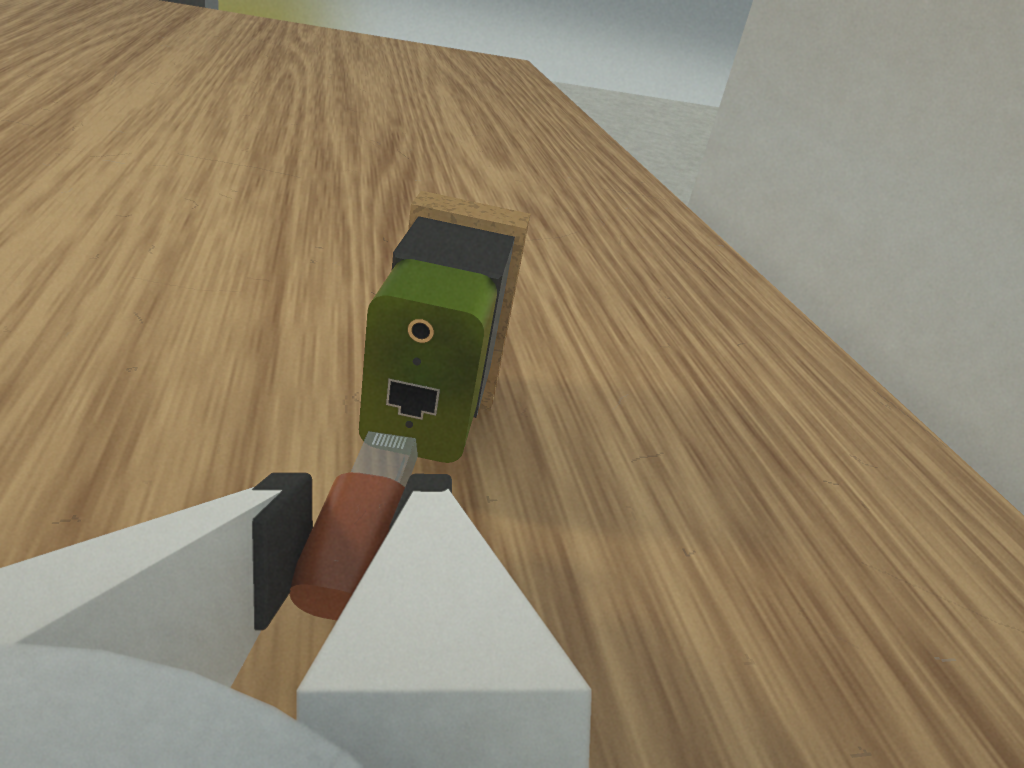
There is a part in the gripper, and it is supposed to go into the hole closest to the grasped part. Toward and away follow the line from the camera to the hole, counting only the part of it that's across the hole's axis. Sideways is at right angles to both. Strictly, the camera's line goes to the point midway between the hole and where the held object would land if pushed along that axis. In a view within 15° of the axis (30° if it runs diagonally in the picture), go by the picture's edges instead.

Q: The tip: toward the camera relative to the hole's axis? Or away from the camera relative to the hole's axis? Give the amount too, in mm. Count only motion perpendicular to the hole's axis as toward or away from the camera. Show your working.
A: Tip at (393, 443), hole at (412, 397)
Gap along the axis ≈ 13.8 mm
Pushed straight in, it lands at (407, 411)
Its miss has a component of 15.2 px away from the camera
Scale that way ≈ 3.17 px/mm
Offset = 15.2 / 3.17 = 4.8 mm
So: away, 4.8 mm
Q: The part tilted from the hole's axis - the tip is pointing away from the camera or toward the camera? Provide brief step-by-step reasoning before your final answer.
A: Tip at (393, 443)
30 mm back along its center line: (351, 549)
If it were straight, that would be at (355, 530)
The difference has a component of 21.6 px away from the camera
At about 3.38 px/mm, that's 21.6 / 3.38 = 6.4 mm
Its rear end leans asin(6.4 / 30) = 12° that way, so its tip points toward the camera
So: toward
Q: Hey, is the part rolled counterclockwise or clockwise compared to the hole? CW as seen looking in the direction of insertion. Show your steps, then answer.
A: Across its tip, its midline runs from (370, 439) to (417, 446)
Matched to the hole, that would run from (370, 437) to (417, 448)
So it's rolled about 7° counterclockwise
So: counterclockwise
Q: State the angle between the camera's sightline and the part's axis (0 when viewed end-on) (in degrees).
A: 52°
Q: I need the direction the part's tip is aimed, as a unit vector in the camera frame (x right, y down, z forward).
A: [0.17, -0.68, 0.71]
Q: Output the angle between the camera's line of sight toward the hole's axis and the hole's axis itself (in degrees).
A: 36°
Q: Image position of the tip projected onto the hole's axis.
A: (399, 428)
